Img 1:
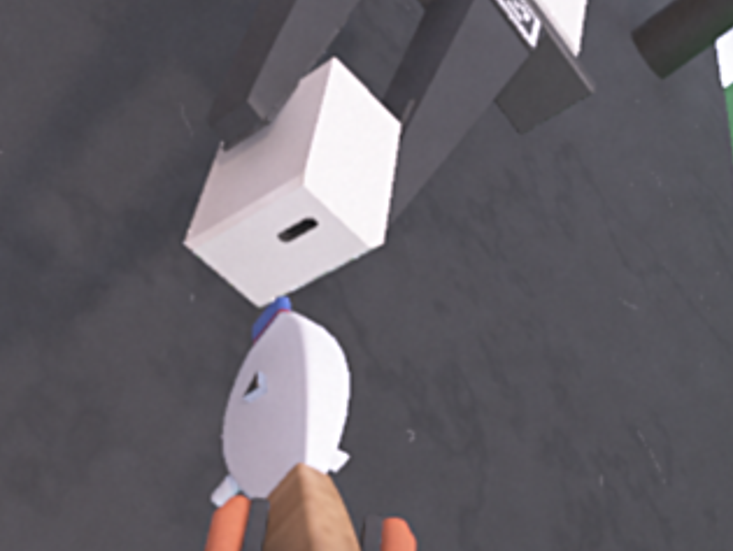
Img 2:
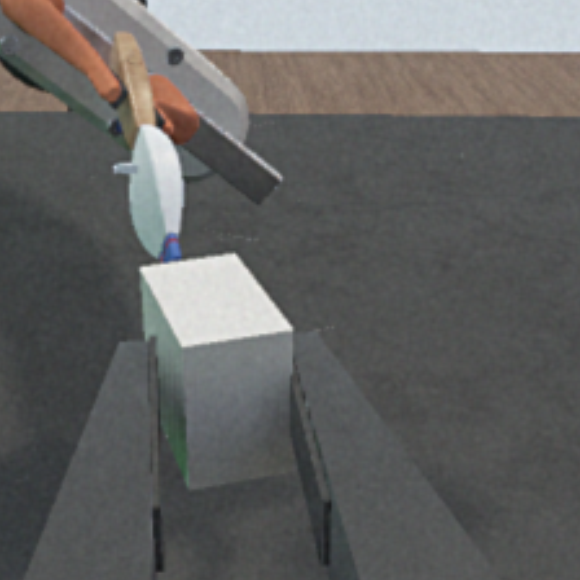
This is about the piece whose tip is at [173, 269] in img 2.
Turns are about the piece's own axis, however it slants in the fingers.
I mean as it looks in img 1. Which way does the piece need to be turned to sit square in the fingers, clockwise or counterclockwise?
counterclockwise

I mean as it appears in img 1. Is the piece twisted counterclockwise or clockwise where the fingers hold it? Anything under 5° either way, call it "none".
clockwise

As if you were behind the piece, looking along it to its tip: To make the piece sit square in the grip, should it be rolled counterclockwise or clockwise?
counterclockwise

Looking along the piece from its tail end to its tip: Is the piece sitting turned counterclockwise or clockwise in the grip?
clockwise
